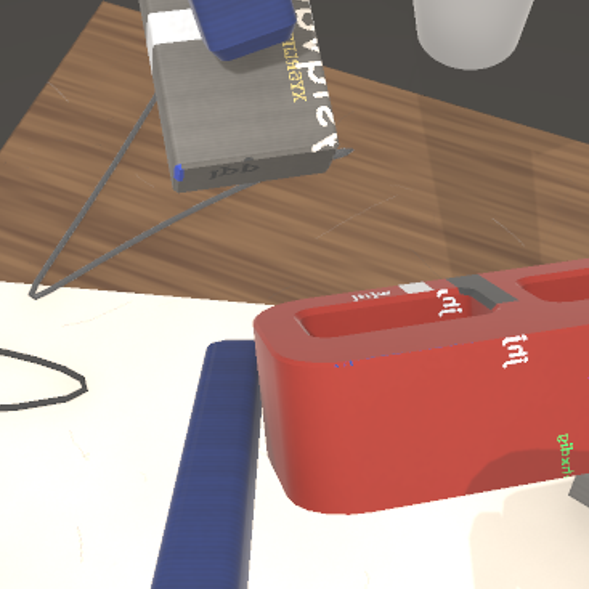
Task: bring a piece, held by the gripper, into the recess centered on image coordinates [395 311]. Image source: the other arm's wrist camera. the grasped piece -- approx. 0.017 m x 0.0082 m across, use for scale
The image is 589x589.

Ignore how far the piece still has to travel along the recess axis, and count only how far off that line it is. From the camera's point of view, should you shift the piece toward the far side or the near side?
The far side
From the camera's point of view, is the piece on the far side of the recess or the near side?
The near side
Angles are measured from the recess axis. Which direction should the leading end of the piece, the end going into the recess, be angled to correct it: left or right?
left
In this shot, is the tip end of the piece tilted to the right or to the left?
It's tilted to the right.
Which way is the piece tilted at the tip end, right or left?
Right
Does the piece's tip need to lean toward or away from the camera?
It needs to lean away from the camera.
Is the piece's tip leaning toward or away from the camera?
It's leaning toward the camera.
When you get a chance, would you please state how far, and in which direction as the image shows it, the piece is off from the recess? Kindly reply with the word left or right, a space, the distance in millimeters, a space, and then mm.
left 13.5 mm
